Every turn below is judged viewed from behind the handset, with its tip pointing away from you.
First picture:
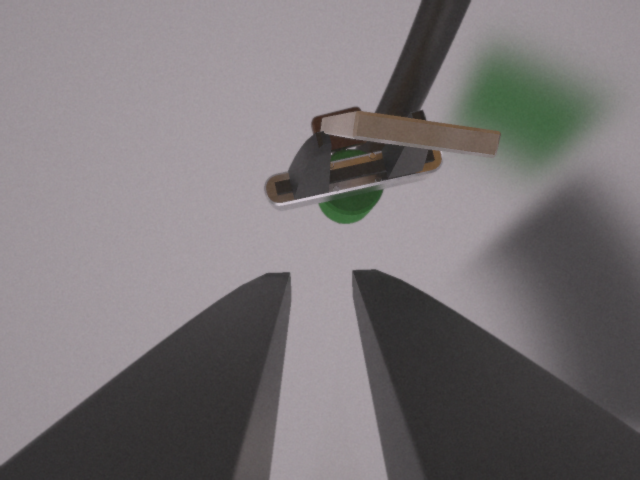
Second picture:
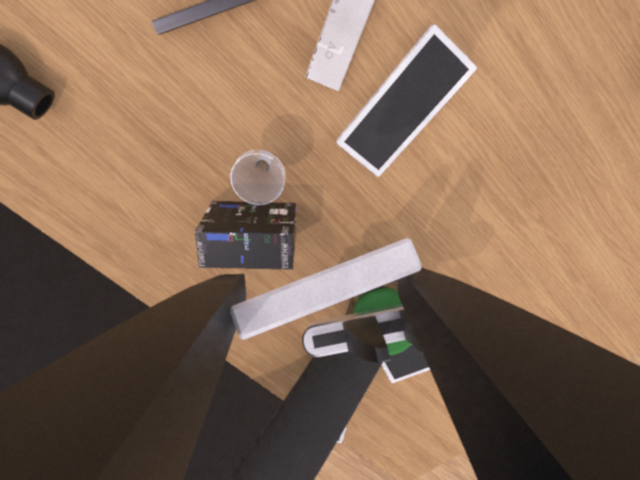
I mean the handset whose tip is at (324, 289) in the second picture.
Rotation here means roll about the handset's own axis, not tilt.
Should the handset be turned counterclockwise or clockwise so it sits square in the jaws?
Clockwise
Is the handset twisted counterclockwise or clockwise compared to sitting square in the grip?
Counterclockwise
